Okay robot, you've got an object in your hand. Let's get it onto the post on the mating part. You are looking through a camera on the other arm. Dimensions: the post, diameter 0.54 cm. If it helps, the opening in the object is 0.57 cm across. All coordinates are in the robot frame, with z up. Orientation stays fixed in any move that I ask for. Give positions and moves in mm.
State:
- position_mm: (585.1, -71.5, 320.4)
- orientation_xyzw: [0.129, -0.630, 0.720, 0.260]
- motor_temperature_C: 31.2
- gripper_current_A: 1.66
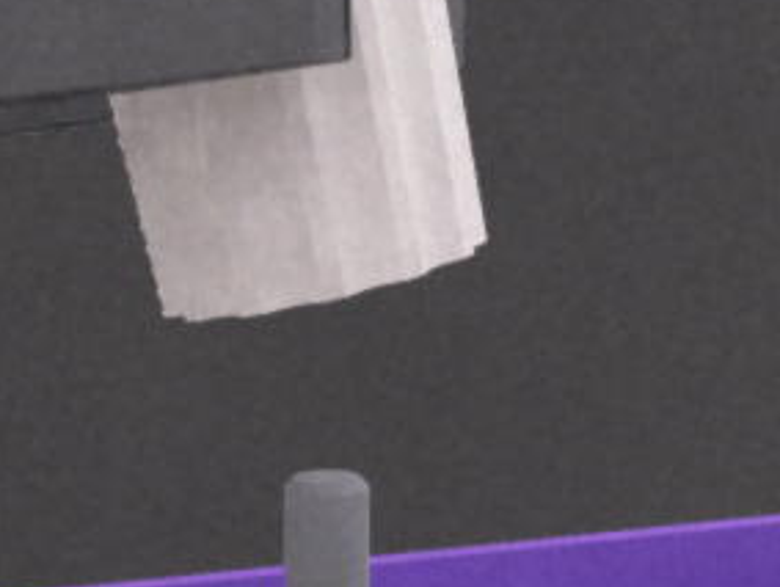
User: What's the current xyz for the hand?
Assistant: (585.1, -71.5, 320.4)
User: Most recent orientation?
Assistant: [0.129, -0.630, 0.720, 0.260]
